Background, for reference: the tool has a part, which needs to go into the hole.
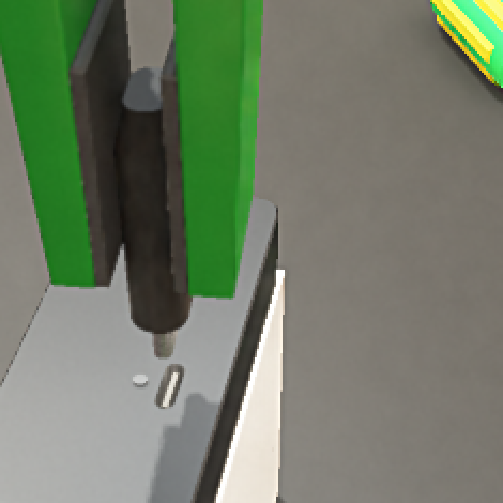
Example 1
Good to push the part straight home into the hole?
No. Twist the part 5° clockwise, as seen from its top. Then push it straight in.
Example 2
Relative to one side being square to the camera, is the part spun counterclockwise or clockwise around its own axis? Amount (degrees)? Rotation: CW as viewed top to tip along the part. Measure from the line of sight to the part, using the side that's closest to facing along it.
12° clockwise
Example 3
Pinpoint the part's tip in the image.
(167, 337)
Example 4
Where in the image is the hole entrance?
(170, 385)
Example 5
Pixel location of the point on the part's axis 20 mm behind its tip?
(158, 221)
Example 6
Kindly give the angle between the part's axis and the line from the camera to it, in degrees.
45
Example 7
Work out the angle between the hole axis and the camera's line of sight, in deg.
44
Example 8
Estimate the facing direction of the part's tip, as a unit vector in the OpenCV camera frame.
[-0.03, 0.70, 0.71]
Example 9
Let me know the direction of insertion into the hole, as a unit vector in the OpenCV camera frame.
[-0.04, 0.71, 0.70]
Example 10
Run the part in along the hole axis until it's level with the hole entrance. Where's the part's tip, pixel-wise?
(170, 385)
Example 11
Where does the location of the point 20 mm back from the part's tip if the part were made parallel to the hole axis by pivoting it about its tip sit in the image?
(159, 220)
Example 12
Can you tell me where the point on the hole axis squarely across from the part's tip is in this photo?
(167, 338)
